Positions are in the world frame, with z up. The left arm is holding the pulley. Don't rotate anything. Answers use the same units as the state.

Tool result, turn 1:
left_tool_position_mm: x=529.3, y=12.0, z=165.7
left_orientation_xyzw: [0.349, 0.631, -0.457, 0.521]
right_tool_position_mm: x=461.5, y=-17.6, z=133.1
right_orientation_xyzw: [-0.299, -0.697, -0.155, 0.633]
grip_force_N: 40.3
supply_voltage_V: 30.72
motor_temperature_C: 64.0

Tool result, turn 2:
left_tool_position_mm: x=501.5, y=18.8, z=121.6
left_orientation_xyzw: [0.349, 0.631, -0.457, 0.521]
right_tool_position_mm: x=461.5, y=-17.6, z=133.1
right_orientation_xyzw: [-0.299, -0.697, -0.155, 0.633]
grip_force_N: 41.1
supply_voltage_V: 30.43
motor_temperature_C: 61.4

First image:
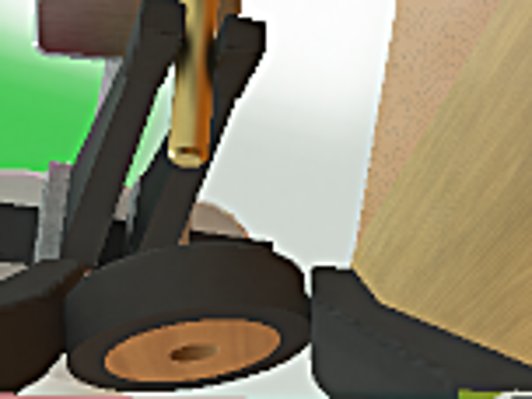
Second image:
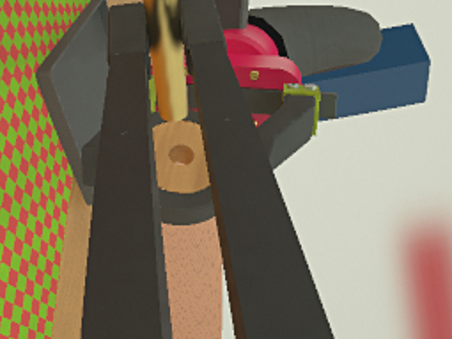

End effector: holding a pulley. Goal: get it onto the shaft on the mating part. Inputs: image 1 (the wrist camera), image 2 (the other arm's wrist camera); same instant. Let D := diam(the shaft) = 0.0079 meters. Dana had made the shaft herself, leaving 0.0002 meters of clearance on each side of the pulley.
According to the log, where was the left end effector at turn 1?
x=529.3, y=12.0, z=165.7

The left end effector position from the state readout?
x=501.5, y=18.8, z=121.6

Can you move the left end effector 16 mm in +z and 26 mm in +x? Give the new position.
x=527.5, y=18.8, z=137.6
